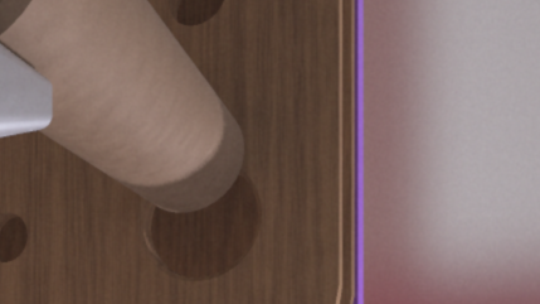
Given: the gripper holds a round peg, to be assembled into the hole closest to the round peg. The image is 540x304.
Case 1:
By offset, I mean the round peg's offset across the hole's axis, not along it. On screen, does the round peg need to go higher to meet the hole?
No
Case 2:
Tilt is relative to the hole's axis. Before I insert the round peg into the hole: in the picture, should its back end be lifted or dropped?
Dropped
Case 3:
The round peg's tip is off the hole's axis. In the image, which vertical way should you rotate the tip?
Up
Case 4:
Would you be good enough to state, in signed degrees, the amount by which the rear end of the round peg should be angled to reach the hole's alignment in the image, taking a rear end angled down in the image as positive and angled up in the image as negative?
+2°
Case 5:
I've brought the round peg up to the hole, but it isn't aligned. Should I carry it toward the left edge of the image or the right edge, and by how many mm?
The right edge, 1.5 mm
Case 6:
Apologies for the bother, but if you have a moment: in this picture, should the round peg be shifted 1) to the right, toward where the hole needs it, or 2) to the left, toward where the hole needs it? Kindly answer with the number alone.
1
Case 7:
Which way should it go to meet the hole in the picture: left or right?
Right
